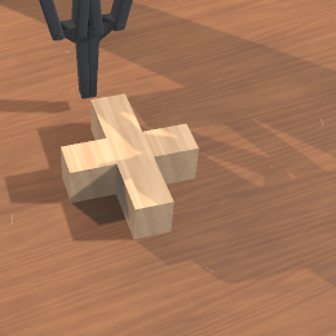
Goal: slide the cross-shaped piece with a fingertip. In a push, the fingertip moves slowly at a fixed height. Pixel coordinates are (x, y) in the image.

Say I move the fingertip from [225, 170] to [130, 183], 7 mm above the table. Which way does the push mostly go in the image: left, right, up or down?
left

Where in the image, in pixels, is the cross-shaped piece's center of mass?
[129, 162]

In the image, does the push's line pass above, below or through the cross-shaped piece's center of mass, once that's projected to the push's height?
Below it

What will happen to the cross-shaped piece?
It slides, and turns clockwise by about 15° (seen from above).
